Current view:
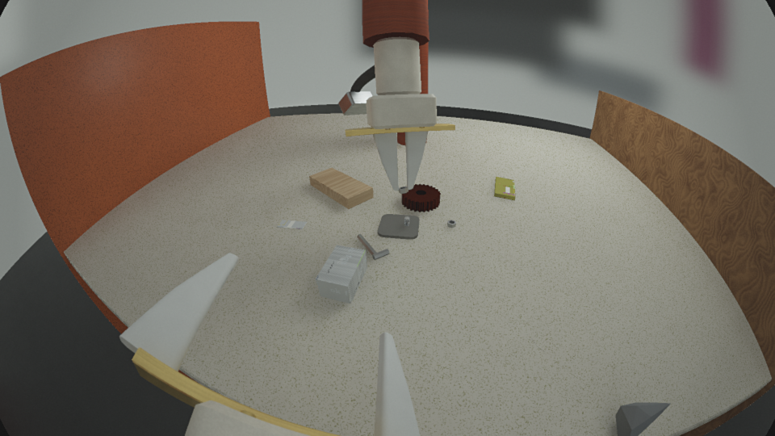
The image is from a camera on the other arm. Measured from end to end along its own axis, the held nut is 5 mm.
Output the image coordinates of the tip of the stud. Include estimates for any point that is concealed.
[407, 217]
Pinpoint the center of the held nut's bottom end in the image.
[403, 192]
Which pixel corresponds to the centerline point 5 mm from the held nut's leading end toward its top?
[402, 187]
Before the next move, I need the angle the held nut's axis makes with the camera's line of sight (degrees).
73
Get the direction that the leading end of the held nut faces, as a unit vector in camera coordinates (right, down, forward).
[0.21, 0.91, 0.37]
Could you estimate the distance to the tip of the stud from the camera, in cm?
31.6 cm
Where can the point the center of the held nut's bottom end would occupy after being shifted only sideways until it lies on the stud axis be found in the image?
[407, 193]
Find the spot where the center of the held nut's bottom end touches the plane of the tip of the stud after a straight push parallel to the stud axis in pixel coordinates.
[403, 216]
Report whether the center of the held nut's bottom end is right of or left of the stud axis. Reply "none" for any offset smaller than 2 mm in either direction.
Left
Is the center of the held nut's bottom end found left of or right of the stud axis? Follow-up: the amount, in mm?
4 mm left
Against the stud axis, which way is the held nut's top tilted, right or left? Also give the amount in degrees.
Can't tell exactly from this view: somewhere between 28° left and 3° right. A closer look or another angle would help.
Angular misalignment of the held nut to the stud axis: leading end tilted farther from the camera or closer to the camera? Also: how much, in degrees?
Hard to tell from this view: probably between 35° closer and 3° closer. A closer look or another angle would help.
